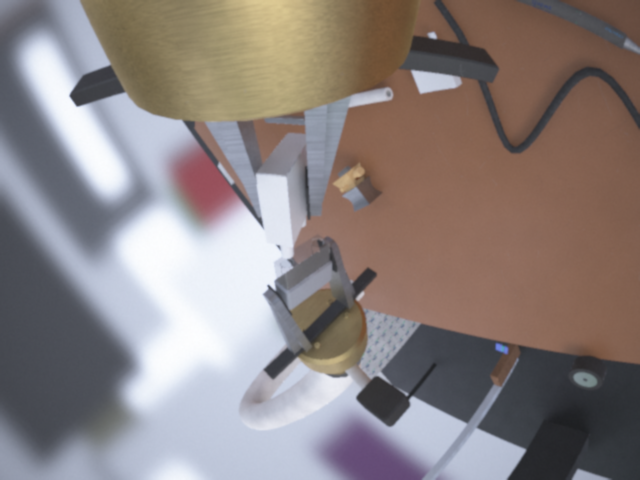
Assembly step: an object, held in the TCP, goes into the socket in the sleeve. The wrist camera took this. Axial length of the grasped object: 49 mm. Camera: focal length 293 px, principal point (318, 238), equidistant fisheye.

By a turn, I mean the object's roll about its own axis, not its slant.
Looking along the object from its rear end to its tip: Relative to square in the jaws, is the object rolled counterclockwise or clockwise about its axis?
clockwise
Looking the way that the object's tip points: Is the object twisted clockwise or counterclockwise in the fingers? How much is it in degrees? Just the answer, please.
clockwise, 14 degrees
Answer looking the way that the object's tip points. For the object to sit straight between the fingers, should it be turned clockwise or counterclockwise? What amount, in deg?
counterclockwise, 14 degrees
